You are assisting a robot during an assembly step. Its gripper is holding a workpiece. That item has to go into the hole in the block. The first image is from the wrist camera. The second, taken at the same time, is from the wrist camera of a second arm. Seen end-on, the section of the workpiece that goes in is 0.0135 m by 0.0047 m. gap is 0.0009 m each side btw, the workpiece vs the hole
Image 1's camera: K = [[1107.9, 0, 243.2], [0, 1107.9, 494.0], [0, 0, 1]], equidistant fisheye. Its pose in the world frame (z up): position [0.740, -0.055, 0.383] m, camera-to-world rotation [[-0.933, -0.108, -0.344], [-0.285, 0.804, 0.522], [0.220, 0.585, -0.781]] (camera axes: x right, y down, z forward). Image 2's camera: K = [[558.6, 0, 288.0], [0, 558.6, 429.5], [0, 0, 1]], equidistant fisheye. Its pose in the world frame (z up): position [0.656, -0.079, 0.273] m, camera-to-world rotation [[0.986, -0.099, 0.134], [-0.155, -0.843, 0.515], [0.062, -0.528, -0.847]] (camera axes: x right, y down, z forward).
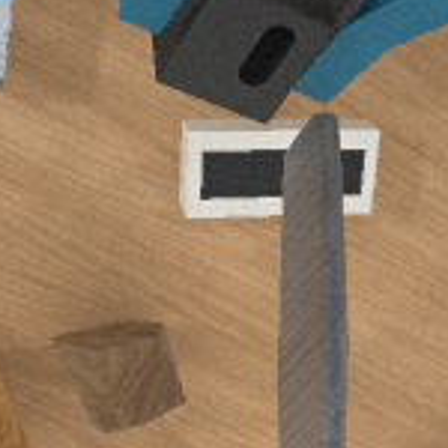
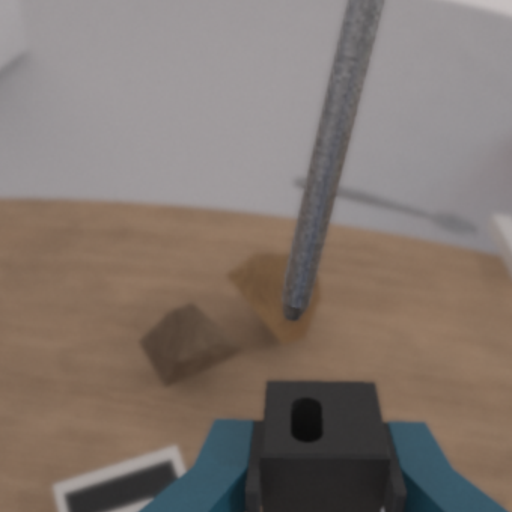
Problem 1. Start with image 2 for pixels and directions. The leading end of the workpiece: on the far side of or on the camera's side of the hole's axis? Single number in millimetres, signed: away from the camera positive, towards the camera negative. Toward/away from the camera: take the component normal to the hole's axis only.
-3.2
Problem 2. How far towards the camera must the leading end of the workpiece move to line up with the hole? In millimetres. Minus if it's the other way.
-3.2
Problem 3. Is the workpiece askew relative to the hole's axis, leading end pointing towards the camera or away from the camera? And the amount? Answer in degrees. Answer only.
0.7 degrees away
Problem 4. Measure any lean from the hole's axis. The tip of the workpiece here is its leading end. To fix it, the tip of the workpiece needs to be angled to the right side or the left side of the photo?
It needs to be angled to the right side.
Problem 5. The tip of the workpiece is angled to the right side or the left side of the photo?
It is angled to the left side.
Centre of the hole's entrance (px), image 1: [266, 56]
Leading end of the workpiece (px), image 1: [310, 130]
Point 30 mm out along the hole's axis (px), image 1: [288, 148]
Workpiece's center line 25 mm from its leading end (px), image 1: [311, 209]
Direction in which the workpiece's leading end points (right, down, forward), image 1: [0.04, -0.76, 0.65]
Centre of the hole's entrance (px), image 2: [306, 418]
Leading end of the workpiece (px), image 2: [292, 310]
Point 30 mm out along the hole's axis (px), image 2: [310, 284]
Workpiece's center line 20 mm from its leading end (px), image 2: [316, 203]
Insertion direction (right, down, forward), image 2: [-0.01, 0.78, 0.63]
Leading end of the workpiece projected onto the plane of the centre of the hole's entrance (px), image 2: [290, 428]
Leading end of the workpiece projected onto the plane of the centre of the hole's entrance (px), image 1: [289, 50]
